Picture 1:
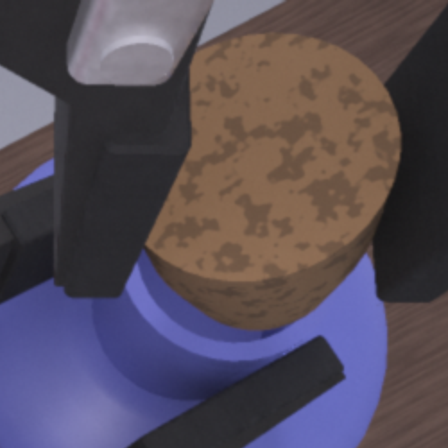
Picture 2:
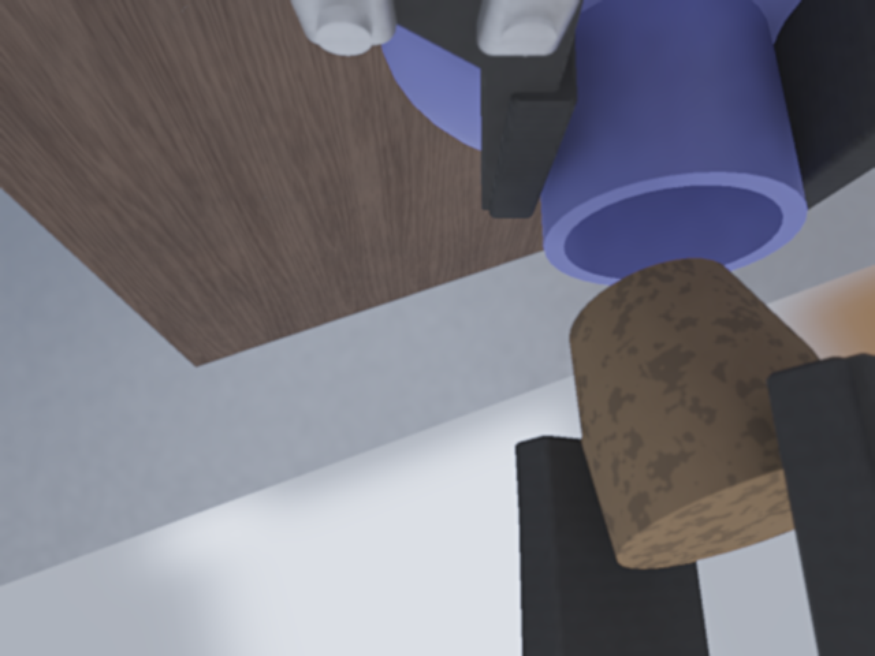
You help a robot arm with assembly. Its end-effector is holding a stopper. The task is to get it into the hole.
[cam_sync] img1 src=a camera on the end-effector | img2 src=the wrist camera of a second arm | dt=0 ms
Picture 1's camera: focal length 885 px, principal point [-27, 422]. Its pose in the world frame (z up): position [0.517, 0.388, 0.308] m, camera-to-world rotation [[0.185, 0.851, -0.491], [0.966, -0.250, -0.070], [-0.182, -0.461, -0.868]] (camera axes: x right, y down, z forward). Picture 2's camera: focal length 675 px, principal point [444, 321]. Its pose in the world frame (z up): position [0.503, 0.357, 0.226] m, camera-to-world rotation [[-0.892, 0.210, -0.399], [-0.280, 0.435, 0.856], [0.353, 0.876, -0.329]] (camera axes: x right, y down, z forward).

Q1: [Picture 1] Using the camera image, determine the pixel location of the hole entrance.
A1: [230, 251]

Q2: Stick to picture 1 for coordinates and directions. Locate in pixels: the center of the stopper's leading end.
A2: [259, 255]

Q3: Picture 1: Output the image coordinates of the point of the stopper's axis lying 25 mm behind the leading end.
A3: [251, 165]

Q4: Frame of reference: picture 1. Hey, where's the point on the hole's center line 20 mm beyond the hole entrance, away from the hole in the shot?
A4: [275, 193]

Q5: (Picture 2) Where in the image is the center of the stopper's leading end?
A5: [650, 314]

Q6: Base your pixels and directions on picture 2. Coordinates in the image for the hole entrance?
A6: [668, 239]

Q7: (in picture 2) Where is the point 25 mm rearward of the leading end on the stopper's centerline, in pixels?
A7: [740, 496]

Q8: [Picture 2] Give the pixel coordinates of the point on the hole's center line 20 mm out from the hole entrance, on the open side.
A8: [686, 378]

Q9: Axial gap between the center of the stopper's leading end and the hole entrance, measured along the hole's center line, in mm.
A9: 12 mm

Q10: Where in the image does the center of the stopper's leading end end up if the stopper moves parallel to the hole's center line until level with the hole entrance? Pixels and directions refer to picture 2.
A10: [640, 230]

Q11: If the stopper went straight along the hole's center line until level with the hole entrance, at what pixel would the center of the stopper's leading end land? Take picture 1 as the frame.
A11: [233, 284]

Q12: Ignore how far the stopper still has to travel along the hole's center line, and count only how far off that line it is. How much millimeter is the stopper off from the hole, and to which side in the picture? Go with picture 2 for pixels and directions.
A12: 4 mm to the left

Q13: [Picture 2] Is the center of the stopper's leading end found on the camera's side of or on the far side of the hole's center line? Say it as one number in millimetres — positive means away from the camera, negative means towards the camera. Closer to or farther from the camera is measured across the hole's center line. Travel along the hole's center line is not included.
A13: -4

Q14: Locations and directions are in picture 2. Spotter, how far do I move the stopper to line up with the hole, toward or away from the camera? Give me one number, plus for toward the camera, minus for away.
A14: -4 mm

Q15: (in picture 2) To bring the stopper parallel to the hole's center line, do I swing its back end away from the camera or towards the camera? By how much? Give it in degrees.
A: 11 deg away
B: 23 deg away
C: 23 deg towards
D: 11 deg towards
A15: A

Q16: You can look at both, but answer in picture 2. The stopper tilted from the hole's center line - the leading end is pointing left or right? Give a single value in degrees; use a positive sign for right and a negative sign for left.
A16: -17

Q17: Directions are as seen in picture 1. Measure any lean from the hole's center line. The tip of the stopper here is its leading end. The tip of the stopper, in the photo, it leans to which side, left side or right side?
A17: right

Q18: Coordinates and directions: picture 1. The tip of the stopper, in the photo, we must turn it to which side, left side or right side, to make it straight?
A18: left
